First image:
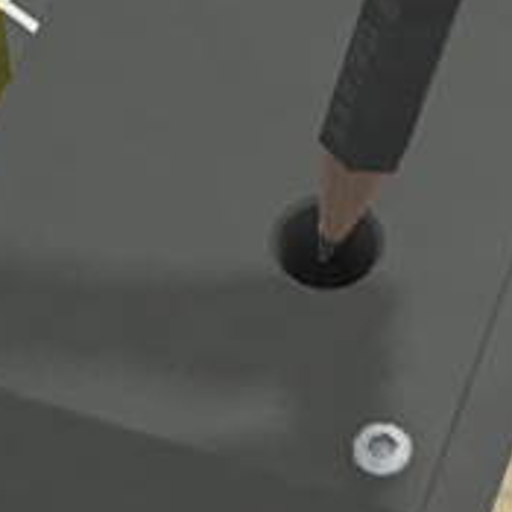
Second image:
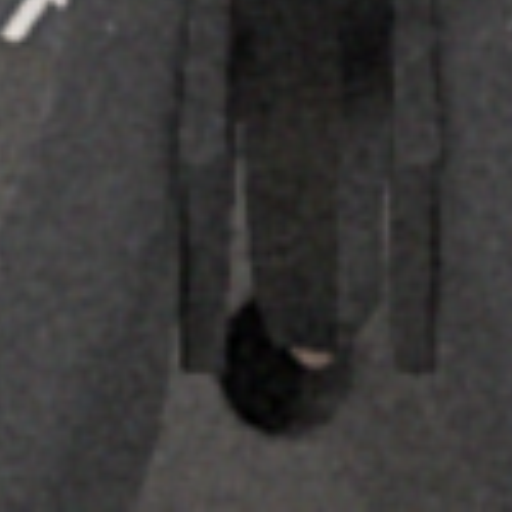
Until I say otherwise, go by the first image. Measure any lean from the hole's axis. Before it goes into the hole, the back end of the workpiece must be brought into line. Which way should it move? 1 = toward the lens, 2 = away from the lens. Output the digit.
1
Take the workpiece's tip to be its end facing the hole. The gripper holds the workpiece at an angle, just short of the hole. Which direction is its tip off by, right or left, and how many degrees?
Left, 14.2 degrees
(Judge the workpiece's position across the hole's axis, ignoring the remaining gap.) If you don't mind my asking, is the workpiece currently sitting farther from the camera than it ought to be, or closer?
closer
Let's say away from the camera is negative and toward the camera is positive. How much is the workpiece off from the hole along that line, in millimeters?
+2 mm
